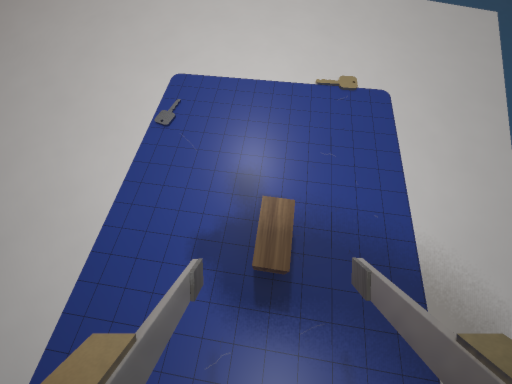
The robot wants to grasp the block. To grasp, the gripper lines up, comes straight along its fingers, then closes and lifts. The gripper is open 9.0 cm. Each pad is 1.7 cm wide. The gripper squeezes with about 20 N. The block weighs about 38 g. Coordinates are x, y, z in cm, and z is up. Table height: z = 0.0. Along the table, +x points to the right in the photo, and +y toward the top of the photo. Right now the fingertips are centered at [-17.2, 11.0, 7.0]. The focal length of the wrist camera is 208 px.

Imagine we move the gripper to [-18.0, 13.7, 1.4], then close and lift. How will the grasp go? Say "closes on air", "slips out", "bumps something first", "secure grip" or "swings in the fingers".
secure grip

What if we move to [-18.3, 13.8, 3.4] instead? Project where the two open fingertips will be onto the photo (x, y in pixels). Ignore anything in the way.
[204, 238] and [313, 237]

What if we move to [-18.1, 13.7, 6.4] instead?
[196, 229] and [327, 228]

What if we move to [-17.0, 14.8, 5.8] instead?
[216, 217] and [338, 216]

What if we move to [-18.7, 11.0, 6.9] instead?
[181, 271] and [326, 270]

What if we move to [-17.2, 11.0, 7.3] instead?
[202, 271] and [353, 270]

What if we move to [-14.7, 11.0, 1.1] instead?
[249, 276] and [353, 275]

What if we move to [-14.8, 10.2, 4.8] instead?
[244, 285] and [375, 284]

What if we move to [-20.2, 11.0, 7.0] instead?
[156, 271] and [303, 270]
